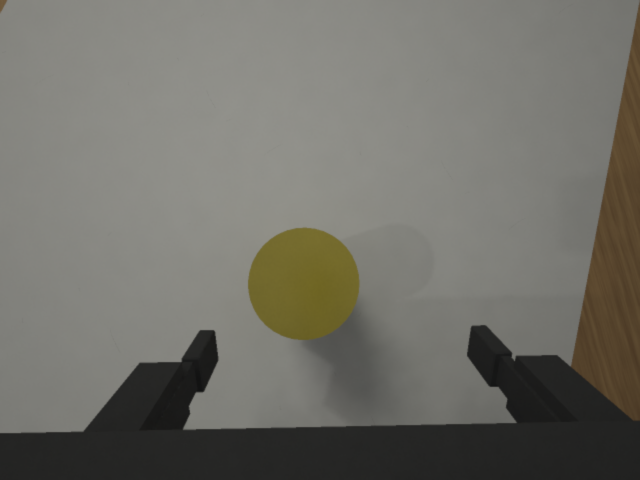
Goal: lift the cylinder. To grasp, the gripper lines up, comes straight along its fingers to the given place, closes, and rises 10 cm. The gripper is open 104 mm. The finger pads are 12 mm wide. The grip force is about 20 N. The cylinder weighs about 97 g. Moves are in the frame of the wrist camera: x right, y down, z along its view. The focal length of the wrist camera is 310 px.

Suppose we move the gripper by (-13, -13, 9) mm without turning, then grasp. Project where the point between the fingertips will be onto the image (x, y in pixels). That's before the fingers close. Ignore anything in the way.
(312, 308)

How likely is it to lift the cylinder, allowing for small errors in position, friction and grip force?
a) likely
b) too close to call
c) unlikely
a
